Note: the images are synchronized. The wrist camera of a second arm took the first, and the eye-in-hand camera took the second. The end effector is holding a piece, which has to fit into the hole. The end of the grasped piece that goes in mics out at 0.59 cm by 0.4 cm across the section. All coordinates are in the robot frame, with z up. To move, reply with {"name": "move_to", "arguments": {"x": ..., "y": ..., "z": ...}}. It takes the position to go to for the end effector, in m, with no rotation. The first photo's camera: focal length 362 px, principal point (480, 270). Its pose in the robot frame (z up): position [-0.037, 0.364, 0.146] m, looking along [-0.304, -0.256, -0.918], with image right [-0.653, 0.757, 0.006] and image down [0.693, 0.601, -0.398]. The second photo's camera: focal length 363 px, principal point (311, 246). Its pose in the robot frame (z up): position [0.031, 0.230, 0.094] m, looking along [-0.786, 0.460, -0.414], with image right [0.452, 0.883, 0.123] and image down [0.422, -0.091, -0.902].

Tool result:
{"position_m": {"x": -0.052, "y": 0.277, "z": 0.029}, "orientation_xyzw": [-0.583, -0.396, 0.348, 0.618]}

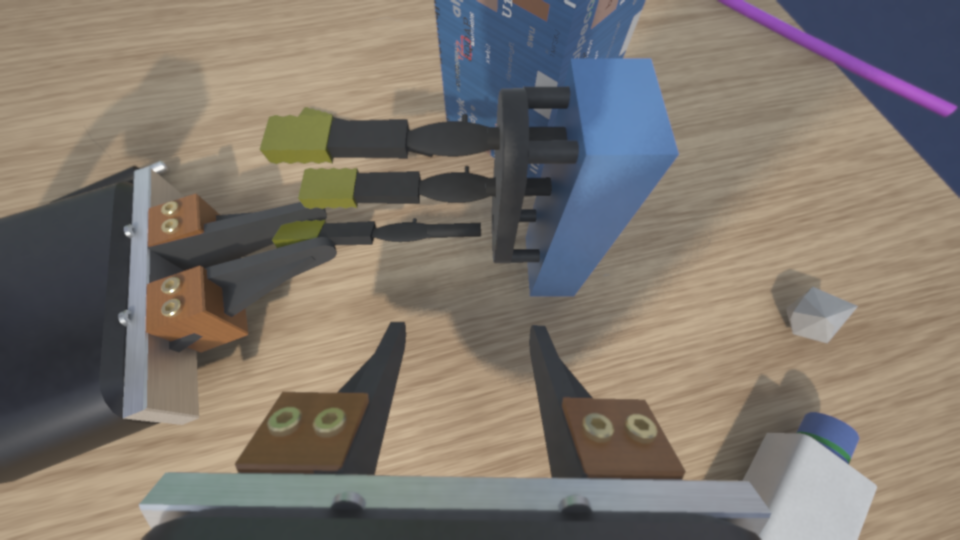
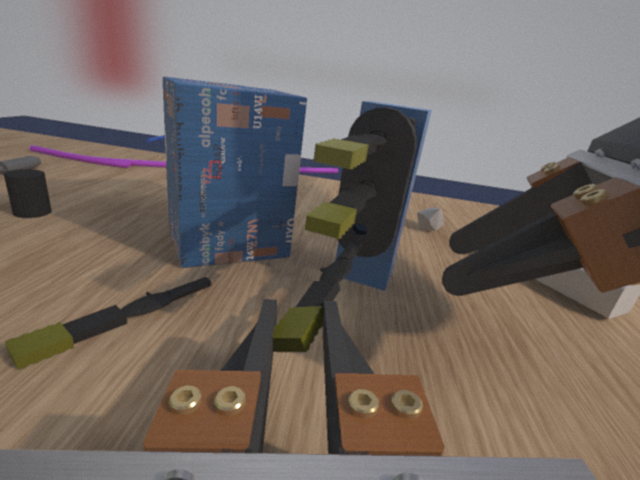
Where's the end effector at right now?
{"x": -0.052, "y": 0.277, "z": 0.029}

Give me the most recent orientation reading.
[-0.583, -0.396, 0.348, 0.618]

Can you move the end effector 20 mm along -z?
{"name": "move_to", "arguments": {"x": -0.052, "y": 0.277, "z": 0.009}}
